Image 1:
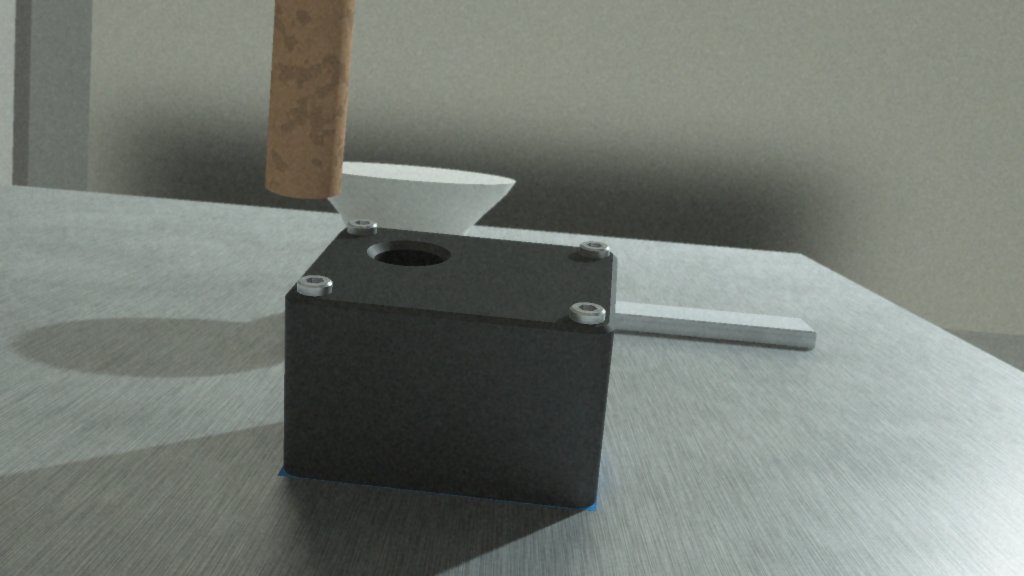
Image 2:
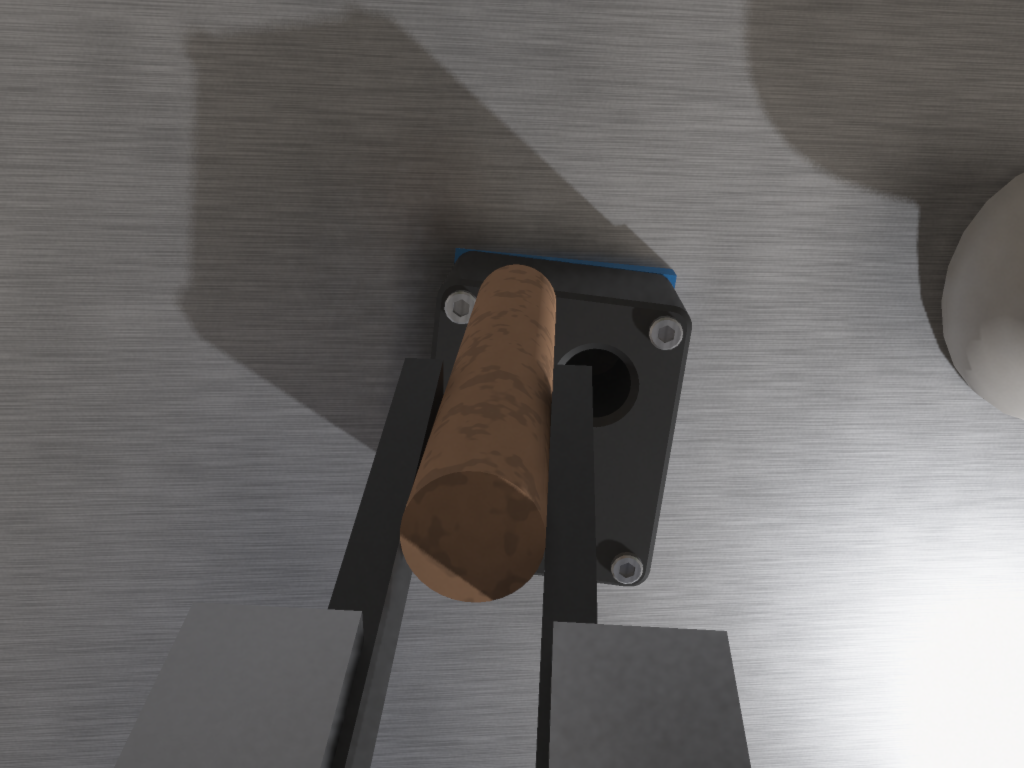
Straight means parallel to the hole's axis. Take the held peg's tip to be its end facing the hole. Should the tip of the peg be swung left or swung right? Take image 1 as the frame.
It should be swung right.

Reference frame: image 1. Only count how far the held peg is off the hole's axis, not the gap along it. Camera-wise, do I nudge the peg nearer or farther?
farther

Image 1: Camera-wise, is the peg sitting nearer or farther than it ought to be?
nearer

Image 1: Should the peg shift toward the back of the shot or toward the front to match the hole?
Toward the back

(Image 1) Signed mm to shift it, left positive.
-22.4 mm

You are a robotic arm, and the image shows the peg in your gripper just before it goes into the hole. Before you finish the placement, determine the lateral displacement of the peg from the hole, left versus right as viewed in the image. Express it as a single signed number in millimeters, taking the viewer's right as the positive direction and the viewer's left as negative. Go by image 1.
-22.4 mm
